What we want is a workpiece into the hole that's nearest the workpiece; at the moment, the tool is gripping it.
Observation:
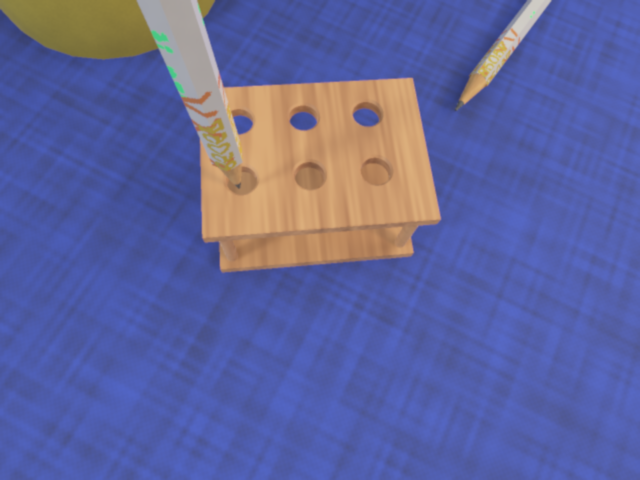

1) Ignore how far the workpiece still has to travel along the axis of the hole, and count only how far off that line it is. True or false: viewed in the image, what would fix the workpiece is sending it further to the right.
True
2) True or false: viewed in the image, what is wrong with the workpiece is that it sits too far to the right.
False
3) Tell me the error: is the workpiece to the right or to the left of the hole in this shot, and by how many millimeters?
To the left, 1.5 millimeters
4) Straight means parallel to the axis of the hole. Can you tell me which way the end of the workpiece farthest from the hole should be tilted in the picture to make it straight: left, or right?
Right
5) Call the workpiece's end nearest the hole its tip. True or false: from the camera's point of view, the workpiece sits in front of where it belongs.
True
